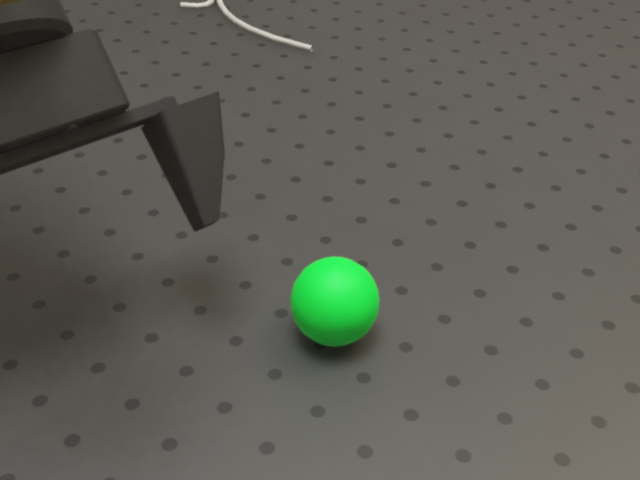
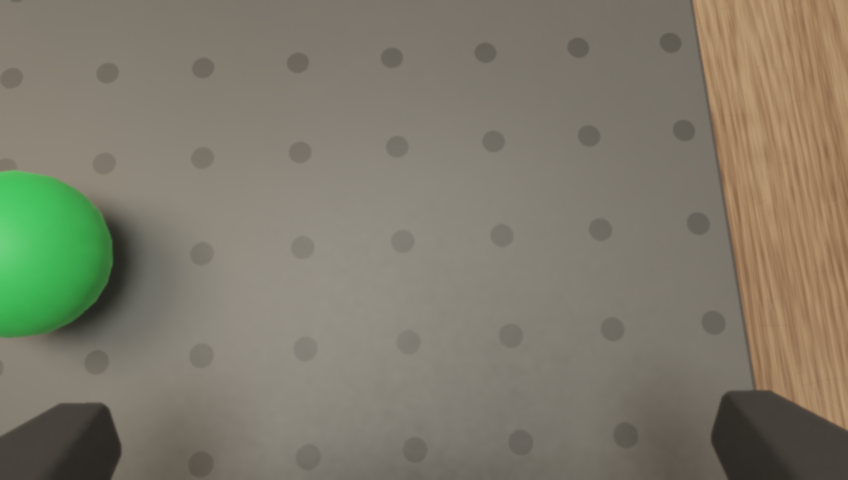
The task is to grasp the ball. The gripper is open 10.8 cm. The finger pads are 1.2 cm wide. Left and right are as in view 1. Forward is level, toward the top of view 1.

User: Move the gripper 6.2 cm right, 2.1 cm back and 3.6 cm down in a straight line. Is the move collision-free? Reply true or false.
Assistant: false
